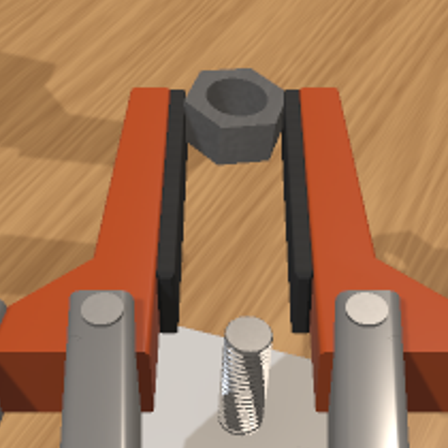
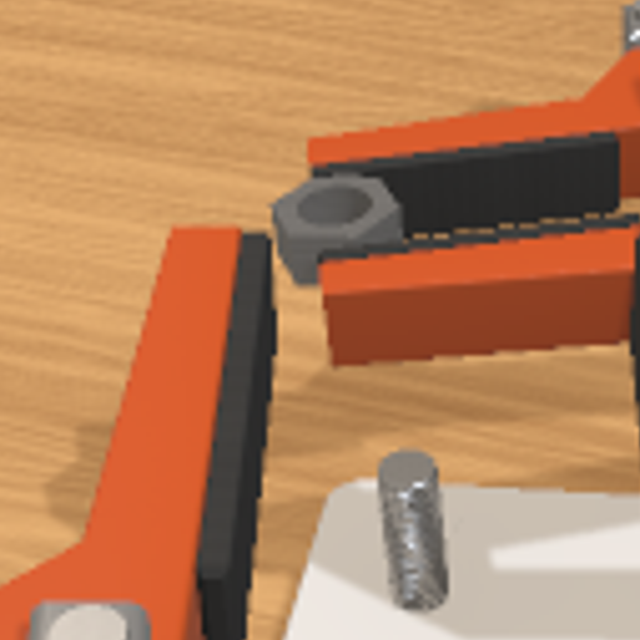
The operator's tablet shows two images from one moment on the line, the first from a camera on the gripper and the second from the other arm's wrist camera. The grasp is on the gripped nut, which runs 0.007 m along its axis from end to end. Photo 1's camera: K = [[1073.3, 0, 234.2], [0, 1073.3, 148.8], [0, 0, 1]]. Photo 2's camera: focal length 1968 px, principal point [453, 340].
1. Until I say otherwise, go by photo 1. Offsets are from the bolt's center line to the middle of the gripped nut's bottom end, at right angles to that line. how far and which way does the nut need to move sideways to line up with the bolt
5.2 mm right

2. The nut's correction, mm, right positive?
5.2 mm

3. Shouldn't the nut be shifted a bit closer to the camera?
Yes

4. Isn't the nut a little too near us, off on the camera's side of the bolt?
No
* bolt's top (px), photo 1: [248, 333]
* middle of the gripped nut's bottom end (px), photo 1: [231, 135]
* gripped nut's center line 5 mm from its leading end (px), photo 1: [235, 107]
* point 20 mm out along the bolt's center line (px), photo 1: [258, 244]
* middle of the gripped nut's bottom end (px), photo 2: [341, 257]
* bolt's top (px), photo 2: [406, 468]
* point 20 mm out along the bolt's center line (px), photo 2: [393, 342]
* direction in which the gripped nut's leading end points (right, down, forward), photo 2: [0.07, 0.82, 0.57]
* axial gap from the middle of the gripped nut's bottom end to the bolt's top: 36.4 mm
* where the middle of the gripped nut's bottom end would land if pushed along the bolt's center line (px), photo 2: [370, 498]
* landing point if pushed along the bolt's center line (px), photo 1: [218, 308]

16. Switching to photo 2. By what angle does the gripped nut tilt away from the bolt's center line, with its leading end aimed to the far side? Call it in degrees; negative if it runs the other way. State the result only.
-2.6

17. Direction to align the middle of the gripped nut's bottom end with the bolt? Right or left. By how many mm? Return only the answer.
right, 4.9 mm

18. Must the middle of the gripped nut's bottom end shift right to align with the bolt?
yes
